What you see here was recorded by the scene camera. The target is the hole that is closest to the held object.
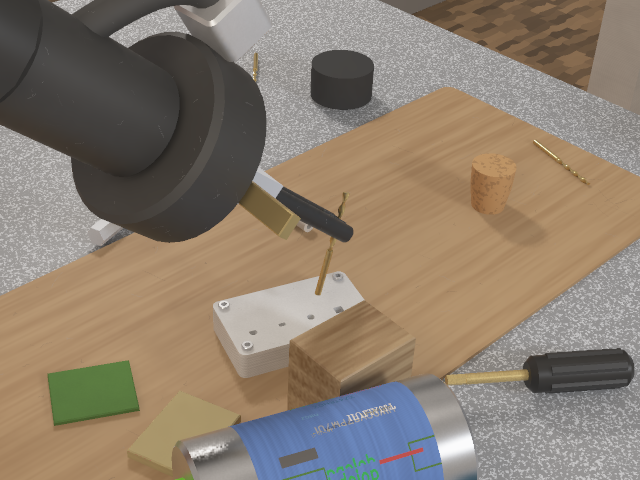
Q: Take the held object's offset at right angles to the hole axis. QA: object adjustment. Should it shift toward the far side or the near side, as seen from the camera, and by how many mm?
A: Near side, 2.6 mm

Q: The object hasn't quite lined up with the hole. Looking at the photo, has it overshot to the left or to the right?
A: It has overshot to the right.

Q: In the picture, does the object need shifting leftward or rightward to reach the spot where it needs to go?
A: It needs shifting leftward.

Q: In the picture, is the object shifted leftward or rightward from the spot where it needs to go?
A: It's shifted rightward.

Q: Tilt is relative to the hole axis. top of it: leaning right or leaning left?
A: right

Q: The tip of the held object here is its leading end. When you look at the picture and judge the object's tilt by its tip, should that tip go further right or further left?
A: The tip should go further right.

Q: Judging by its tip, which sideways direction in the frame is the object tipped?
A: Left

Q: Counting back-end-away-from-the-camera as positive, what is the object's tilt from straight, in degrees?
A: 12.1 degrees

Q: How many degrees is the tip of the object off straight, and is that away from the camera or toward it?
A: 12.1°, toward the camera

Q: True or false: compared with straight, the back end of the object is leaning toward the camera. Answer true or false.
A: false
